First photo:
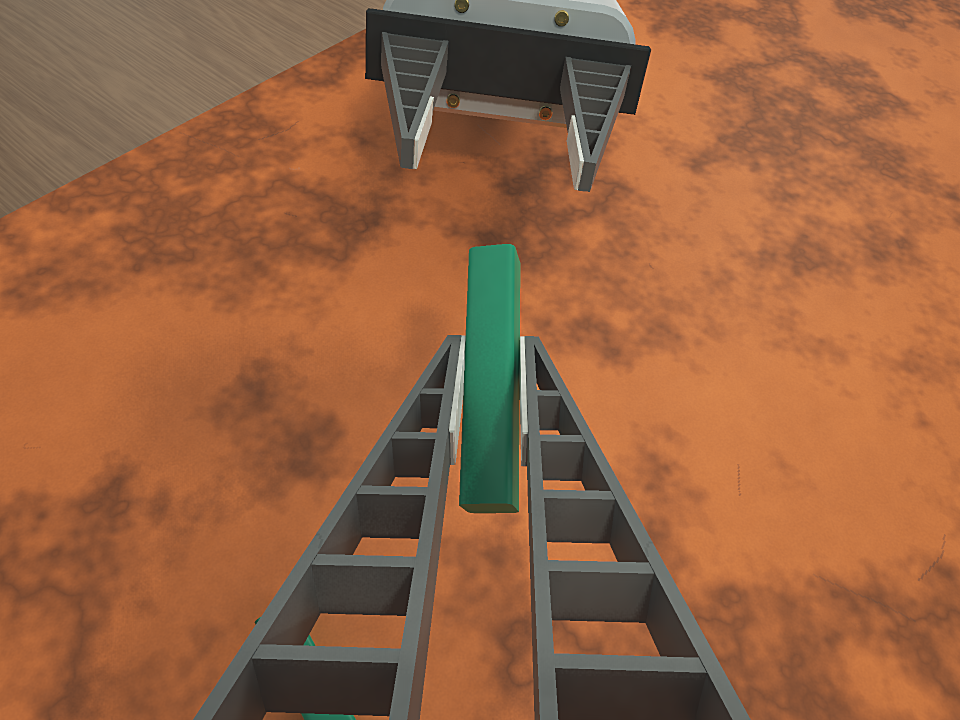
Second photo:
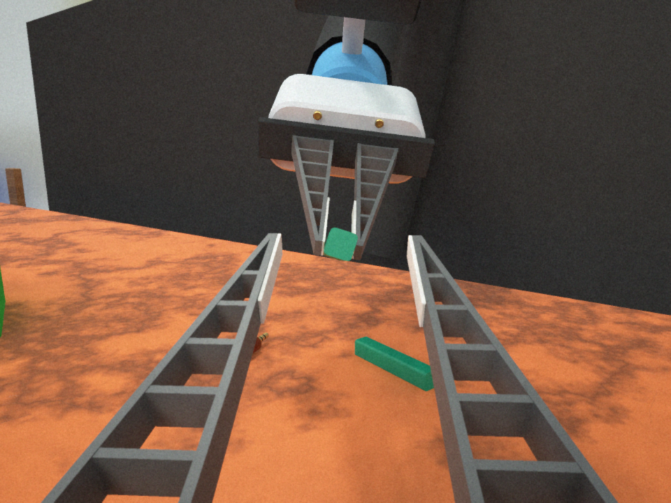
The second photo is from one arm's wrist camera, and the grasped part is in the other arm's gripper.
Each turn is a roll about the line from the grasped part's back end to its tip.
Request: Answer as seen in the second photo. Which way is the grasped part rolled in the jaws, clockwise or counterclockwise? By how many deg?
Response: clockwise, 11°

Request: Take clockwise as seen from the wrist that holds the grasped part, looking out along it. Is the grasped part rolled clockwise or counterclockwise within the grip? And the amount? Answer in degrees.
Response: counterclockwise, 11°

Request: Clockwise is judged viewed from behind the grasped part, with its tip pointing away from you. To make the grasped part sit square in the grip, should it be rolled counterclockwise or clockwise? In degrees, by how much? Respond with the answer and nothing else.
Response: clockwise, 11°
